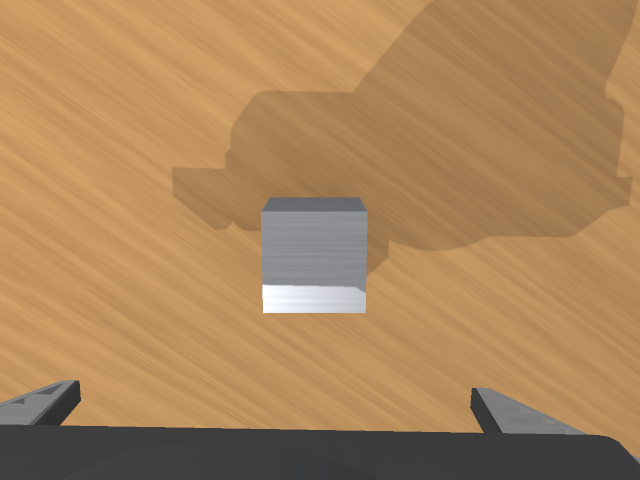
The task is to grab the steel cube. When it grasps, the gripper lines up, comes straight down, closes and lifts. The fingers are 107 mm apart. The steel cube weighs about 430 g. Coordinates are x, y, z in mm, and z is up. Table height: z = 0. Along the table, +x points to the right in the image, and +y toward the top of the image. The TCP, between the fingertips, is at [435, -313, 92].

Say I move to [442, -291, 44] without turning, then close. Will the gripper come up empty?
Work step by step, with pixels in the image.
Open fingertips: [154, 267] and [458, 273]
Their height above the table: 44 mm
Way in: clear.
Between the pads: nothing. They close 6 mm short of it.
Answer: Yes

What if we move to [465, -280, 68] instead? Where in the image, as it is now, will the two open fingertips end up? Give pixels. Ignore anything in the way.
[205, 252] and [555, 259]

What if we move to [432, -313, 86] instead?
[80, 379] and [454, 386]

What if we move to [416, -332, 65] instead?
[62, 405] and [387, 410]

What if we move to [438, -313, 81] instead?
[108, 372] and [471, 378]
